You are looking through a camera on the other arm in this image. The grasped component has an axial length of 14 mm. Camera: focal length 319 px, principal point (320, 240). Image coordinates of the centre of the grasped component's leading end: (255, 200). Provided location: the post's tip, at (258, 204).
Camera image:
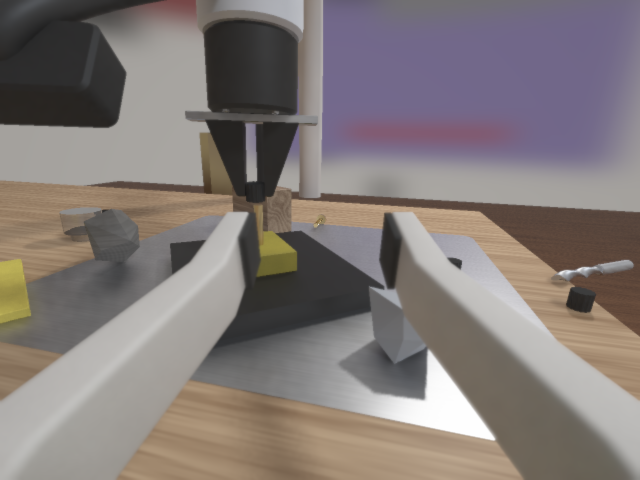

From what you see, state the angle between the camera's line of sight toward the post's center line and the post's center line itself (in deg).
79 deg
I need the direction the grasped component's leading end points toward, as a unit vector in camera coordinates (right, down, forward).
[-0.03, 0.93, 0.37]
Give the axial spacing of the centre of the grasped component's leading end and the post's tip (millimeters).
3.3 mm
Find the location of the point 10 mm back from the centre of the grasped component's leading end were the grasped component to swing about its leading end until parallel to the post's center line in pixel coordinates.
(255, 188)
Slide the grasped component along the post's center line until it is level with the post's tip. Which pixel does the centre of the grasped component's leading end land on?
(256, 204)
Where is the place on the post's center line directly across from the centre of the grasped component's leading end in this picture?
(257, 200)
